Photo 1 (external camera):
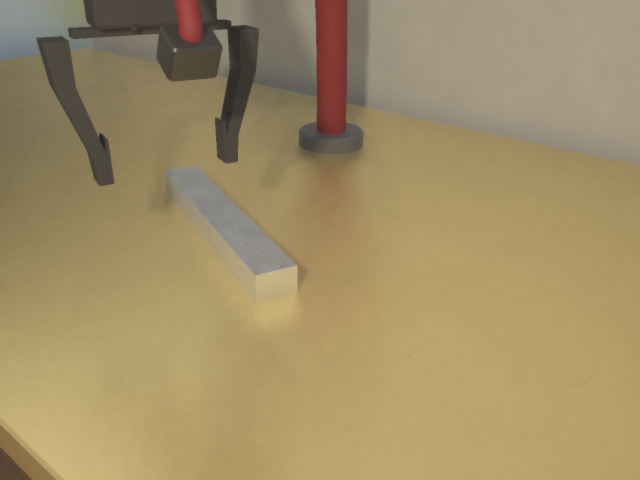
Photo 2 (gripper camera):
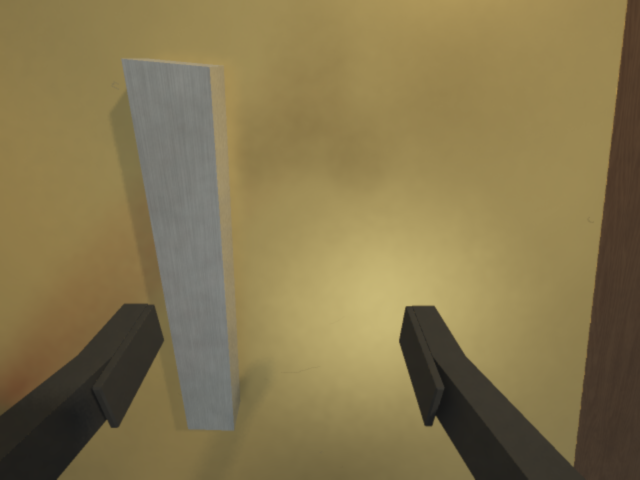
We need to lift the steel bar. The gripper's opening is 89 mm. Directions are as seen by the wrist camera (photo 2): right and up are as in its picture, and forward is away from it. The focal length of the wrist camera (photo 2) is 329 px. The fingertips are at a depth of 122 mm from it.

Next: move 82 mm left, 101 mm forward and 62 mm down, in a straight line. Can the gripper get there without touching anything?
Yes

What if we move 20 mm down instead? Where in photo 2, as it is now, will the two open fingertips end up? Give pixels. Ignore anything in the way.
(160, 376) and (401, 376)

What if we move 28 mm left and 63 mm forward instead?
(164, 294) and (323, 295)

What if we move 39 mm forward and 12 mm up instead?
(198, 276) and (382, 278)

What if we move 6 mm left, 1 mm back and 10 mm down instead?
(142, 349) and (385, 349)

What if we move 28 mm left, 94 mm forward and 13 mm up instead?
(187, 265) and (324, 267)

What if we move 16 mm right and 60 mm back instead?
(86, 405) and (562, 403)

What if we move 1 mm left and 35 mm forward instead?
(193, 304) and (381, 305)

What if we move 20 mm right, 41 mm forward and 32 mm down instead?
(242, 366) and (422, 366)
